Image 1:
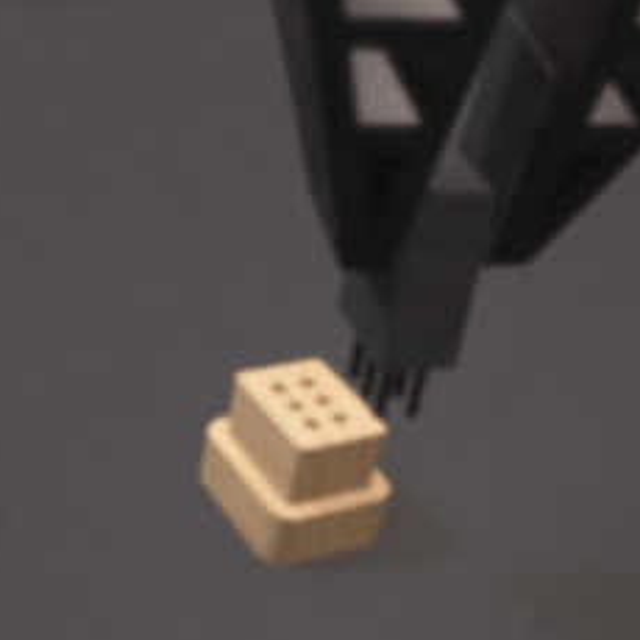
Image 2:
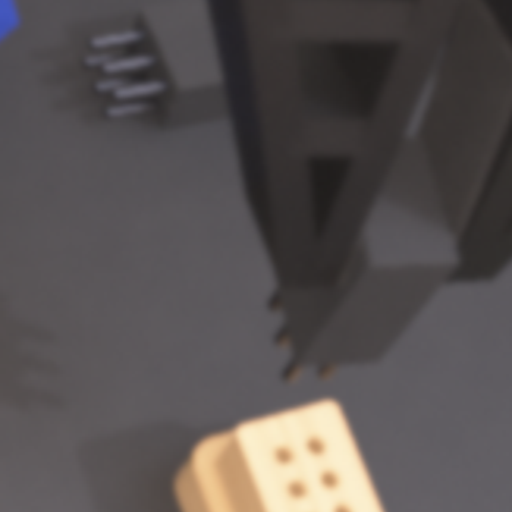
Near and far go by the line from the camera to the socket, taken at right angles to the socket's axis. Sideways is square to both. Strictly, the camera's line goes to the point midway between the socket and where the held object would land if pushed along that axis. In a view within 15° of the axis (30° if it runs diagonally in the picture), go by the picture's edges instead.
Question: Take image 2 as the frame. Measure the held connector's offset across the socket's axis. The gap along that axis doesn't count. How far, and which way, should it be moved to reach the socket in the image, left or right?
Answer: 9.6 mm right
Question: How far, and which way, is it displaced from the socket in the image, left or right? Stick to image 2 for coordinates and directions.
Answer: 9.6 mm left
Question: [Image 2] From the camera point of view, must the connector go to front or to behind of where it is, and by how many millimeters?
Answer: To front, 5.6 mm
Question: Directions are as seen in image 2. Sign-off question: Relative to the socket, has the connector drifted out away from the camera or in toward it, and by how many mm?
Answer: Out away from the camera, 5.6 mm
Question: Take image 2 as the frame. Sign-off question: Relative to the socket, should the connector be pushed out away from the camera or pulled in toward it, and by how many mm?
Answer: In toward the camera, 5.6 mm
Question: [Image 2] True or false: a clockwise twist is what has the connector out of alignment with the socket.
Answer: True
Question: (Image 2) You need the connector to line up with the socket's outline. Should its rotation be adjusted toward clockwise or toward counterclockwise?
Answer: It should be adjusted toward counterclockwise.
